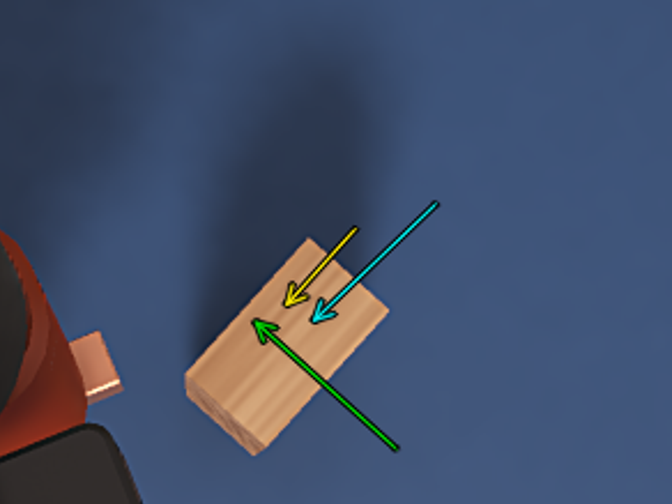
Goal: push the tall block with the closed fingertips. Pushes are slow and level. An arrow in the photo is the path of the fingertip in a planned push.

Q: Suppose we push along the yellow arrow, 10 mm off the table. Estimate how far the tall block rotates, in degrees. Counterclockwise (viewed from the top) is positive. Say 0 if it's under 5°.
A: 11
